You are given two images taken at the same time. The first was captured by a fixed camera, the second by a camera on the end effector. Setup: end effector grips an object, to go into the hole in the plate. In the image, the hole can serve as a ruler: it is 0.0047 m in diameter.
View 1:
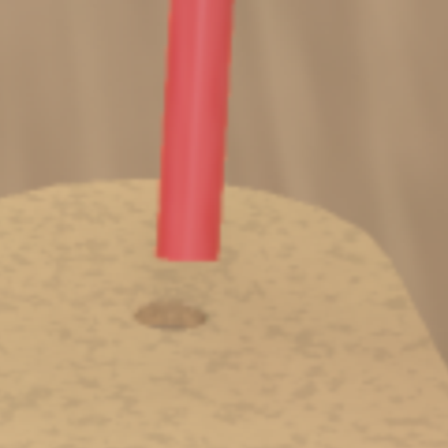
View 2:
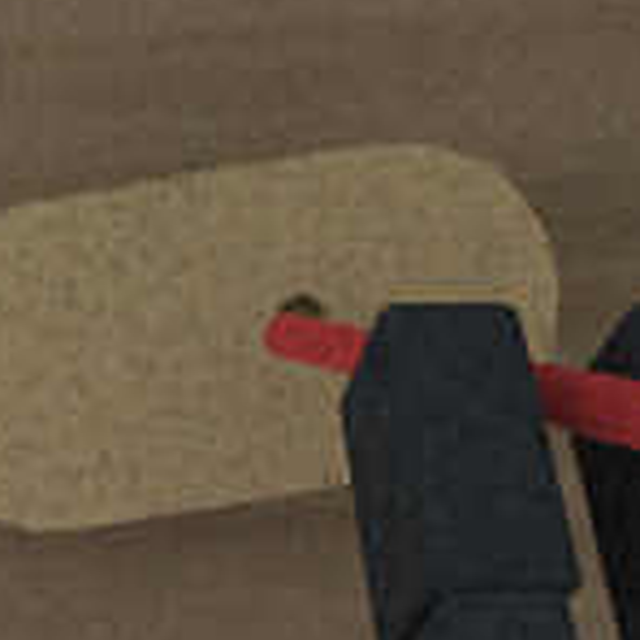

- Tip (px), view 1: x=187, y=258
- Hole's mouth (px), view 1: x=169, y=315
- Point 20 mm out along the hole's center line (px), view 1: x=186, y=26
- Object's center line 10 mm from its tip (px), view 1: x=196, y=103
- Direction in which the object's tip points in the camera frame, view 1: [-0.03, 0.97, 0.24]
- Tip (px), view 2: x=284, y=335
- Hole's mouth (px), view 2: x=302, y=319
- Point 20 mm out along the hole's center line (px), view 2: x=362, y=345
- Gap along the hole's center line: 5.2 mm
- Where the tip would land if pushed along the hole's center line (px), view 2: x=271, y=328
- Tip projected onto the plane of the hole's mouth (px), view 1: x=182, y=332

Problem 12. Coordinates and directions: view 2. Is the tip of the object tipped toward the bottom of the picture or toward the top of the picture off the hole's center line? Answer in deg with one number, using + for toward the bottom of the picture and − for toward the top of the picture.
0

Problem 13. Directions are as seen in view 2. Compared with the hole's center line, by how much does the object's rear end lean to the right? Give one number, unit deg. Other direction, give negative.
17

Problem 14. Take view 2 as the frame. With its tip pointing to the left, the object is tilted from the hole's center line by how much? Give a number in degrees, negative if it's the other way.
17

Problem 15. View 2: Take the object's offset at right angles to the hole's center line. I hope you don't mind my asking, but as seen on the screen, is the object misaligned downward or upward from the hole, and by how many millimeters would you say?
Downward, 0.9 mm

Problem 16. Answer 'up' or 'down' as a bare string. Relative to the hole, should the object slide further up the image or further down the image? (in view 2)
up

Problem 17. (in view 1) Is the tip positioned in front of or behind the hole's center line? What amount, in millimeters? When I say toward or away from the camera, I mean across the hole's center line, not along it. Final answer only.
In front, 2.8 mm

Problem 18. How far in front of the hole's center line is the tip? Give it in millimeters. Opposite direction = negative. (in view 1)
2.8
